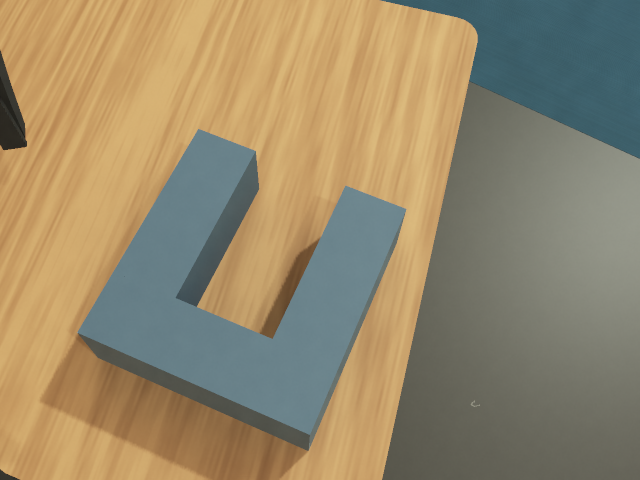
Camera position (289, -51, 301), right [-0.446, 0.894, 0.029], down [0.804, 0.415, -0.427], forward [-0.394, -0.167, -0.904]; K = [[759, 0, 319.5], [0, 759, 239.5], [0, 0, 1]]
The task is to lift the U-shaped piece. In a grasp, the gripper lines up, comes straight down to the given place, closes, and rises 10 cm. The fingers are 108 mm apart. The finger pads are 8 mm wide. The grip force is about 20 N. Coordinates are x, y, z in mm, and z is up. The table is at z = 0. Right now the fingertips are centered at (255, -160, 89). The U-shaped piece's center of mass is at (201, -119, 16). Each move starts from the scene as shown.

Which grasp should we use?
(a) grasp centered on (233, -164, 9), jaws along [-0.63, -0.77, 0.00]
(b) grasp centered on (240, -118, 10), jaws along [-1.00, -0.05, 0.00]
(b)

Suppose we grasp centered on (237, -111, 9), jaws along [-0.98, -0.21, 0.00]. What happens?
It's held firmly, and lifts cleanly.

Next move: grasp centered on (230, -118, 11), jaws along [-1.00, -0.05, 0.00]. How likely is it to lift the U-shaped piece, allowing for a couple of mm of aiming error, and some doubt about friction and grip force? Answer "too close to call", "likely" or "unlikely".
likely

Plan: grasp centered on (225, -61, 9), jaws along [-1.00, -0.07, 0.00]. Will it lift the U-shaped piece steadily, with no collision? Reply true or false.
false

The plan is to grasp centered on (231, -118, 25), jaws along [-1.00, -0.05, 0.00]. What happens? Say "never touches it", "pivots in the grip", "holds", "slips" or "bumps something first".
holds

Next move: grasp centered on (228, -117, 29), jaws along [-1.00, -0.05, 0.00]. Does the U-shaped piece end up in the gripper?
Yes

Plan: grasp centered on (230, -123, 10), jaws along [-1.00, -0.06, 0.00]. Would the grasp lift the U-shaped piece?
Yes.
